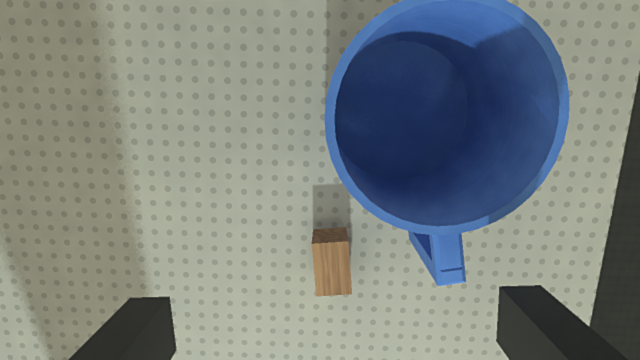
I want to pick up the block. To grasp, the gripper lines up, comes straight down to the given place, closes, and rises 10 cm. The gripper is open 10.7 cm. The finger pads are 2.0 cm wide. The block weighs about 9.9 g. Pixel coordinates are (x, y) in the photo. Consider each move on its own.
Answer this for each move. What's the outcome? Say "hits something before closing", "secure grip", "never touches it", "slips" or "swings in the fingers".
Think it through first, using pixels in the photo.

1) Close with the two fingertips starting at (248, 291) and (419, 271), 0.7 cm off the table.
Way in: clear.
The fingers overlap it by 1.8 cm from their tips.
Width at the pads: 2.0 cm
Once gripped, the pads press on it head-on.
Weight: about 9.9 g
Center of mass: (331, 260), 1.3 cm horizontally from the middle of where it's gripped
The pads can hold that.
Answer: secure grip

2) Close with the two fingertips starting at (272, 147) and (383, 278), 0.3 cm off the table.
Way in: clear.
The fingers overlap it by 2.2 cm from their tips.
They meet a corner or a slope.
That's too steep for friction to hold.
Answer: slips

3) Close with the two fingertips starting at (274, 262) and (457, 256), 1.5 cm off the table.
Way in: clear.
The fingers overlap it by 1.0 cm from their tips.
Width at the pads: 2.0 cm
Once gripped, the pads press on it head-on.
Weight: about 9.9 g
Center of mass: (331, 260), 0.1 cm horizontally from the middle of where it's gripped
The pads can hold that.
Answer: secure grip

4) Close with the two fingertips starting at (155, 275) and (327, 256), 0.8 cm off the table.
Way in: a finger hits the block at (326, 252).
Answer: hits something before closing

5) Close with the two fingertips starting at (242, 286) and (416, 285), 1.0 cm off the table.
Way in: clear.
The fingers overlap it by 1.5 cm from their tips.
Width at the pads: 2.0 cm
Once gripped, the pads press on it head-on.
Weight: about 9.9 g
Center of mass: (331, 260), 1.4 cm horizontally from the middle of where it's gripped
The pads can hold that.
Answer: secure grip
